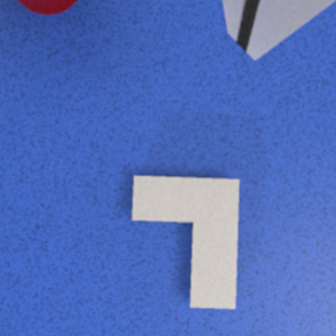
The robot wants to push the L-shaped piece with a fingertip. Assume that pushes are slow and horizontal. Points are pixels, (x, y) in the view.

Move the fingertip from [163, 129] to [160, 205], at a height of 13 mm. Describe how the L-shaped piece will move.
It slides, and turns counterclockwise by about 20° (seen from above).
